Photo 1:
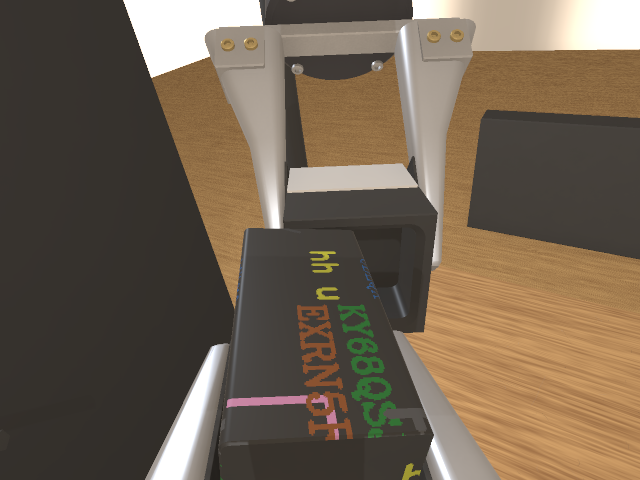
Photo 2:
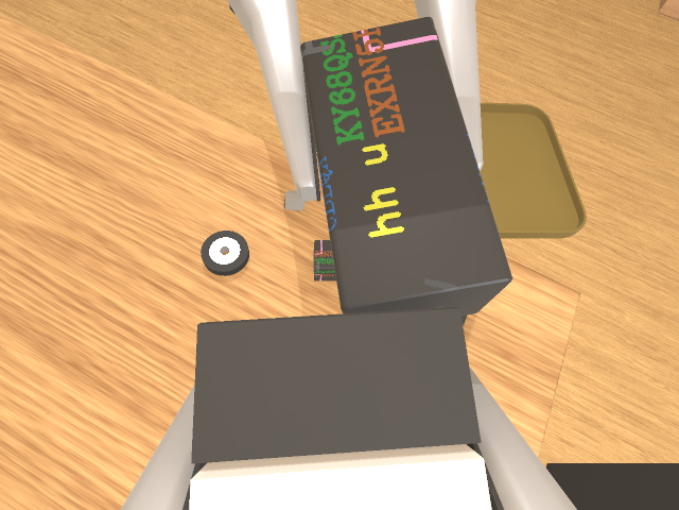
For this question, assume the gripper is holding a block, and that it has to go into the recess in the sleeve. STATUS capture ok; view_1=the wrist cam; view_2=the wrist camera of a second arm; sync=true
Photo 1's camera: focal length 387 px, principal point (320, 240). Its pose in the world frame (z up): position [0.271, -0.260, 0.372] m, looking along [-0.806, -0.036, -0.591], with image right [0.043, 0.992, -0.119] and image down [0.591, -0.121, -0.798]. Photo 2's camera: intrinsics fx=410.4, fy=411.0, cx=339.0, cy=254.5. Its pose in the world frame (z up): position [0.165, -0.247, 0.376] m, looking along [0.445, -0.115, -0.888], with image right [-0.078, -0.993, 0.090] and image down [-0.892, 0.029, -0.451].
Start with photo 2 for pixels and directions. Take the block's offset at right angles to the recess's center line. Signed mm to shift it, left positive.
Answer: 18 mm
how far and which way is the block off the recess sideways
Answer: 18 mm right
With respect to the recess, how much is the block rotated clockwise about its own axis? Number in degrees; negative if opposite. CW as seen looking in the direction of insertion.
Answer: 7
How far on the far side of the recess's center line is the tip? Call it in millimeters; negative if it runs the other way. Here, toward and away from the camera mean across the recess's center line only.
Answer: -3
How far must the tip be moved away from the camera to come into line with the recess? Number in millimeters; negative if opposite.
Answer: 3
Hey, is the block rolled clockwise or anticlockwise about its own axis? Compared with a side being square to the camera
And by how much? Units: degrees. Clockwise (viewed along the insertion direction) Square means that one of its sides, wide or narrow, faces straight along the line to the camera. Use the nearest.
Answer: Anticlockwise, 7°
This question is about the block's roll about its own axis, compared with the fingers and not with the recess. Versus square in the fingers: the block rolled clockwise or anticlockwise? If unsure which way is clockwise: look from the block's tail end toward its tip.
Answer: Clockwise
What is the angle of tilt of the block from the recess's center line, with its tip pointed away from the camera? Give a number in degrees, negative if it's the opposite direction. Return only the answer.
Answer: -1
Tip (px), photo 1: (297, 274)
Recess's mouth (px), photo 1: (359, 281)
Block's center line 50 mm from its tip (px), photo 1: (316, 446)
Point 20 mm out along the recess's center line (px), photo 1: (369, 328)
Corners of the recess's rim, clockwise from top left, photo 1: (301, 235), (418, 230), (410, 321), (307, 326)
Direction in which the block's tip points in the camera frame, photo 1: [-0.11, -0.49, 0.86]
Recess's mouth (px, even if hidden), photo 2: (330, 332)
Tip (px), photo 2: (420, 311)
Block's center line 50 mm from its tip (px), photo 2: (374, 105)
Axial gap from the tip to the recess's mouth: 2 mm
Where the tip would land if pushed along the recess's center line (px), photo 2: (421, 322)
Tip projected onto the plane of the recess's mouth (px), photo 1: (297, 270)
